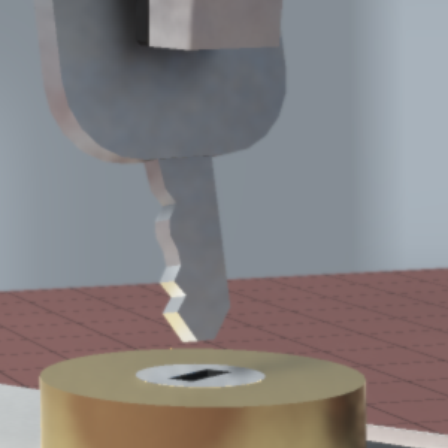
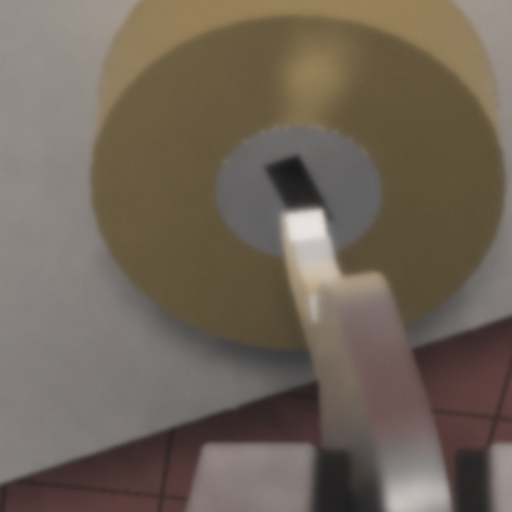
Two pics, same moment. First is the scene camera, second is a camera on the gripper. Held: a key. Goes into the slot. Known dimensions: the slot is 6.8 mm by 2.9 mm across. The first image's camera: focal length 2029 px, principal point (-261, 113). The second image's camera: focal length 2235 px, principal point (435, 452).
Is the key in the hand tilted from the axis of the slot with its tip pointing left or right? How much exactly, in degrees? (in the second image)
left, 10.1°

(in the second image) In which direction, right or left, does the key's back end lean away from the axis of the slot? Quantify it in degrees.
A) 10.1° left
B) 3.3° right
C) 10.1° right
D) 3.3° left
C

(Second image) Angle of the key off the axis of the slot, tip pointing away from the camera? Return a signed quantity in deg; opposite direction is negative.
0.8

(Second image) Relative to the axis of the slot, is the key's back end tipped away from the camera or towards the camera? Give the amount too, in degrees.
towards, 0.8°

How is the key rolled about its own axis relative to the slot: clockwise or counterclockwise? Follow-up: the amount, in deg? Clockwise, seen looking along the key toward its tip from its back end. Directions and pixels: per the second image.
clockwise, 21.5°

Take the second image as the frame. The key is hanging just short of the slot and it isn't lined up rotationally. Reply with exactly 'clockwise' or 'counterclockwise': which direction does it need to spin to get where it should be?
counterclockwise

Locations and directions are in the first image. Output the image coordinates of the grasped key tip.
(198, 340)

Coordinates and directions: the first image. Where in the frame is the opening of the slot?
(199, 375)

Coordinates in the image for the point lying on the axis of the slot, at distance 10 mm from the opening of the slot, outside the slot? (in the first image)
(198, 275)

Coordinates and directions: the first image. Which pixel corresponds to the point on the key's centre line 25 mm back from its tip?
(168, 91)

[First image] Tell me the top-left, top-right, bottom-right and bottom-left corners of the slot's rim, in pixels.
(167, 378), (207, 369), (232, 372), (192, 382)

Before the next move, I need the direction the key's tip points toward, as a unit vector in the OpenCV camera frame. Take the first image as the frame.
[0.10, 0.99, -0.11]

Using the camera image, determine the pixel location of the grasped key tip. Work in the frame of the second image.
(298, 220)

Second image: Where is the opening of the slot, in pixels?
(299, 193)

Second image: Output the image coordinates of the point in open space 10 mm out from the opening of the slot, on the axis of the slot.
(299, 276)

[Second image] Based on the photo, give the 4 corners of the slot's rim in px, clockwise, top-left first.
(262, 165), (298, 153), (334, 220), (299, 232)

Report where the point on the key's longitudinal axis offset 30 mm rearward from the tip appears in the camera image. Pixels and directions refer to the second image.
(380, 493)

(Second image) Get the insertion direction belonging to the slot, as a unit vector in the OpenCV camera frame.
[-0.05, -0.69, 0.72]

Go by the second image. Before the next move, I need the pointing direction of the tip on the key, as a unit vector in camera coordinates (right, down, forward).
[-0.22, -0.67, 0.71]

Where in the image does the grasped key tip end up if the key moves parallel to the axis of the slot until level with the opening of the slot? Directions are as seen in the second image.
(298, 191)

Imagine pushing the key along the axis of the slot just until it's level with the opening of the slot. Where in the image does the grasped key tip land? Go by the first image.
(199, 375)
